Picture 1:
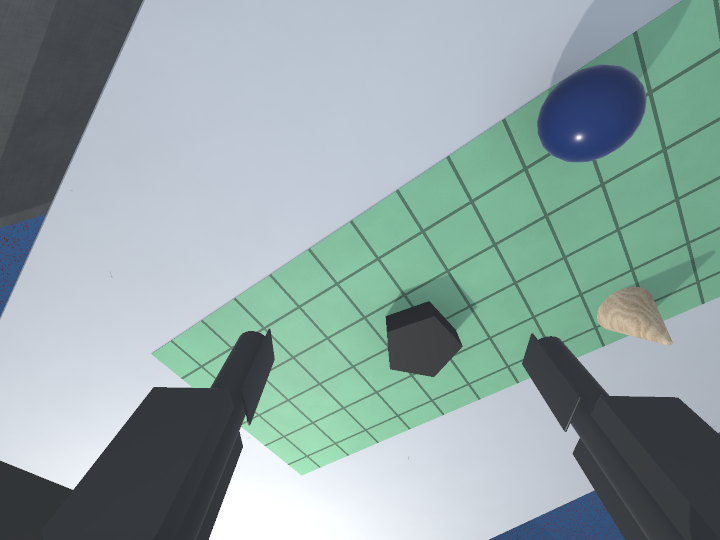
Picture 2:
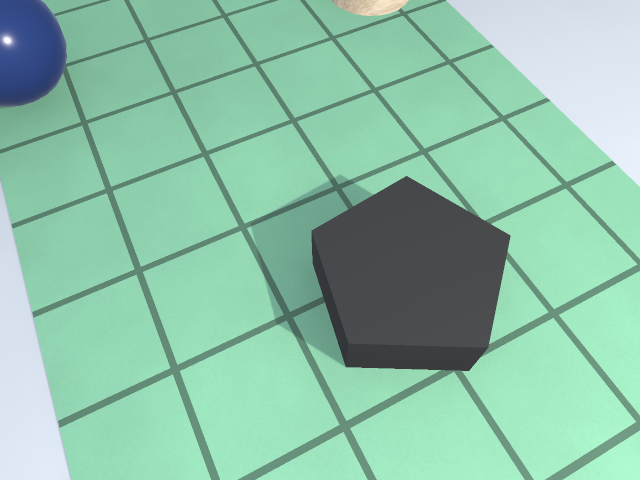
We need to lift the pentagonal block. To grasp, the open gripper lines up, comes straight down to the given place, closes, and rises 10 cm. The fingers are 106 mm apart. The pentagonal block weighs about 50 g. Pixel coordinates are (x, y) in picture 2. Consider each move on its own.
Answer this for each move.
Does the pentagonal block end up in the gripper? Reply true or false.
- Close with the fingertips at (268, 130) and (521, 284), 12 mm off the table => true
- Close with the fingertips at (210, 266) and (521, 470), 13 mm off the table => false
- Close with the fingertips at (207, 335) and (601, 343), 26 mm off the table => false
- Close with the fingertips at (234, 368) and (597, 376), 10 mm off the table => true
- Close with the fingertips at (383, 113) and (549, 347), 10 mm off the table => false
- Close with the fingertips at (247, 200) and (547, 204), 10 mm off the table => false
